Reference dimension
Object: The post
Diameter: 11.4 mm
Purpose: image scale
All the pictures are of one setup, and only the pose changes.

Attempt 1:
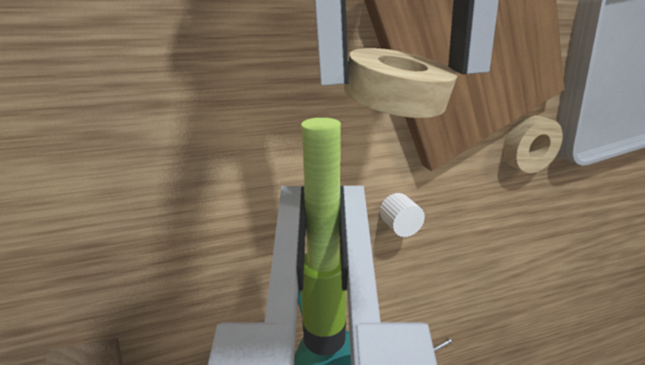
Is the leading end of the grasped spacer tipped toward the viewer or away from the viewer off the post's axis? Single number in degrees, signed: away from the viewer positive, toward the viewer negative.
+4
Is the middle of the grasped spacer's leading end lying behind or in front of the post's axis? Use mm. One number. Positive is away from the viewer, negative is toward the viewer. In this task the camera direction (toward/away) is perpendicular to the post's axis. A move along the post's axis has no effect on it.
+19
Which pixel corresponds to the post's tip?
(321, 123)
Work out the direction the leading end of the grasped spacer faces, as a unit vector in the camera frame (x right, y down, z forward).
[-0.15, 0.83, 0.54]

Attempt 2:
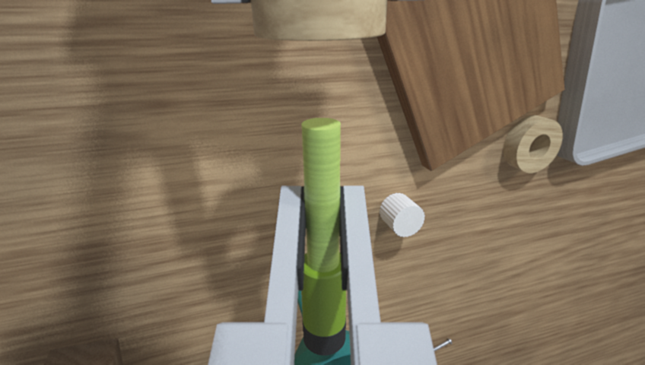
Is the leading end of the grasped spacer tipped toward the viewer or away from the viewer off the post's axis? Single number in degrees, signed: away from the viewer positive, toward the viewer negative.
0
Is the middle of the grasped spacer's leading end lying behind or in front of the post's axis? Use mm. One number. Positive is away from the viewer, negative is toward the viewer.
0
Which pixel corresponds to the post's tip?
(321, 123)
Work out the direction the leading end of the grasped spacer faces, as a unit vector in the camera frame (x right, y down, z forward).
[0.01, 0.89, 0.46]

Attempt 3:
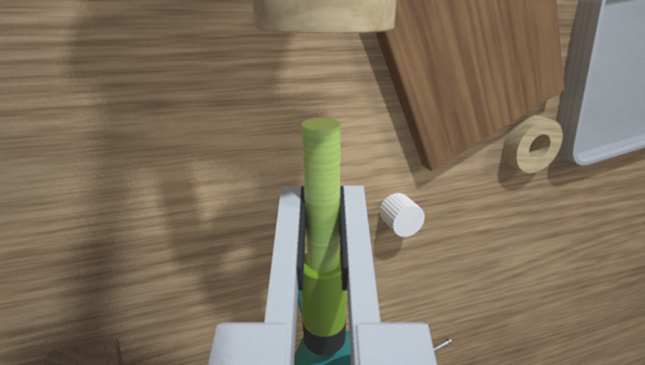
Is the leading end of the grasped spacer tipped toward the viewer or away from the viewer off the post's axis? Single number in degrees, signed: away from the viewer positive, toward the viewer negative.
0
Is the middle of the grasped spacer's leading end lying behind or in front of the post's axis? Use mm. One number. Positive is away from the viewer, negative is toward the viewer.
-6
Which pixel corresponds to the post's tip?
(321, 123)
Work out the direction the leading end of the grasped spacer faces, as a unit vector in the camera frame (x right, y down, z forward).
[-0.01, 0.89, 0.46]

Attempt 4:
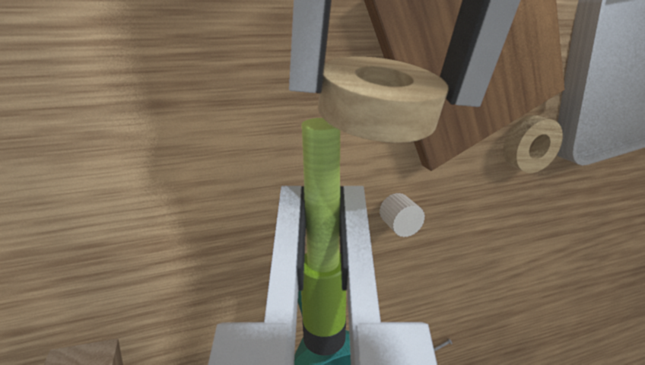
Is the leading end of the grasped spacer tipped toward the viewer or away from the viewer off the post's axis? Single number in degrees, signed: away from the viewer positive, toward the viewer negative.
+7
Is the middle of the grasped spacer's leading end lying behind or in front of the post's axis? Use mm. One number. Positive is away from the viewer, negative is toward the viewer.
0
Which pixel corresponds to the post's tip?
(321, 123)
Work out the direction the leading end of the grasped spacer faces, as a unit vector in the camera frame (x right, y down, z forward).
[-0.10, 0.81, 0.57]
